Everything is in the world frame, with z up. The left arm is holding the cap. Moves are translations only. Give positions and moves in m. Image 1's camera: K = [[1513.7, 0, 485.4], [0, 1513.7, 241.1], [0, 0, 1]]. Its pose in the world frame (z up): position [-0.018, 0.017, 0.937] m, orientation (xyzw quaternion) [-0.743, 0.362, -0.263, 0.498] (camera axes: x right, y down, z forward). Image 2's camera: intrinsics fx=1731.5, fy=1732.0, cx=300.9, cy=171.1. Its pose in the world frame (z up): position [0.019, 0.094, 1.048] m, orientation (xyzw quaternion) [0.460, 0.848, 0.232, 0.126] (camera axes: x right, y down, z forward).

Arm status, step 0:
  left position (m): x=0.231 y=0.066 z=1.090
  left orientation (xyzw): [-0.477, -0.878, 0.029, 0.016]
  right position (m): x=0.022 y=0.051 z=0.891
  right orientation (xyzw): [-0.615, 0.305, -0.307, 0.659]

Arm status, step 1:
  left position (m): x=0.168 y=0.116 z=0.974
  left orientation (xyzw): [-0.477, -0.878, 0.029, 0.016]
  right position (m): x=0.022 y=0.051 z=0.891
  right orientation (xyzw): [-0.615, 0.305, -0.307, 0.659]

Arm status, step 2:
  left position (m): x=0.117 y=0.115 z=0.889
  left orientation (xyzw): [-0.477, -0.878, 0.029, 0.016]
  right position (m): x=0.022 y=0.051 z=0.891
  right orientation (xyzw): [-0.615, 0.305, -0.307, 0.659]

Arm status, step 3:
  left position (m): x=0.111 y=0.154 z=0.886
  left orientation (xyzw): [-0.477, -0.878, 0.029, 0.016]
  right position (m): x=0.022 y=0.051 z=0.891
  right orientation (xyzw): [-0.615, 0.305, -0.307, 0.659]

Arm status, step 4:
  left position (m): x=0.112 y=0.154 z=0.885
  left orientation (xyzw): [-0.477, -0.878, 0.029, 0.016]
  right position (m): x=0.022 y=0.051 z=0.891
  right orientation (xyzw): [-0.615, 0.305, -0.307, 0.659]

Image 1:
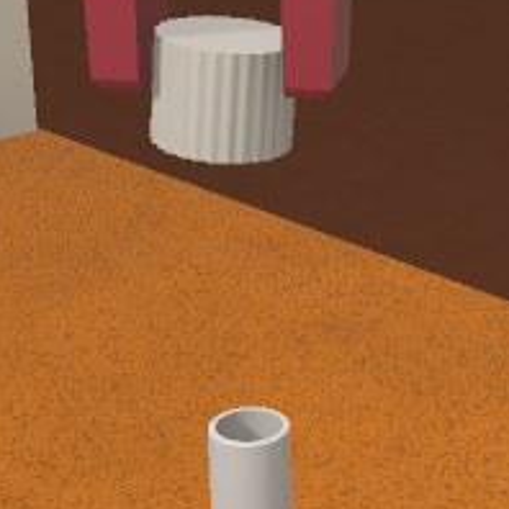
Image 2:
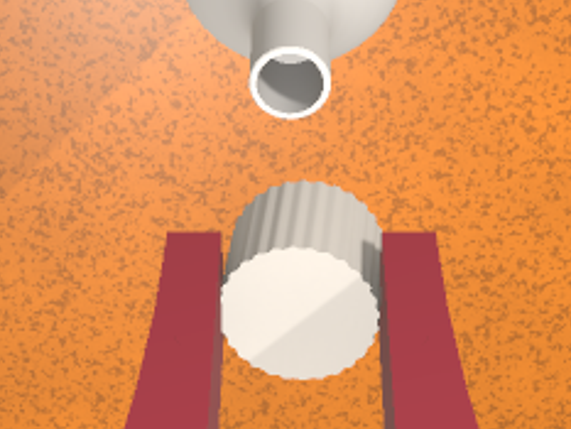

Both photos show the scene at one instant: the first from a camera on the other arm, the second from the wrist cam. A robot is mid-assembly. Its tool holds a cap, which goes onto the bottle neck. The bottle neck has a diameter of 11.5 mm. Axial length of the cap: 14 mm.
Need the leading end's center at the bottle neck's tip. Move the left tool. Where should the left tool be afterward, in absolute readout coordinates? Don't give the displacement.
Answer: x=0.114 y=0.152 z=0.843
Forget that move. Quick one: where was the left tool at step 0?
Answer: x=0.231 y=0.066 z=1.090
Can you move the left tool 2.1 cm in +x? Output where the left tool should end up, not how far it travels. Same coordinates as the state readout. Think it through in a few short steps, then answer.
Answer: Now at x=0.112 y=0.154 z=0.885
Move by x=0.021 y=0.000 z=0.000
x: 0.112 + 0.021 = 0.133
y: 0.154 + 0.000 = 0.154
z: 0.885 + 0.000 = 0.885
Answer: x=0.133 y=0.154 z=0.885
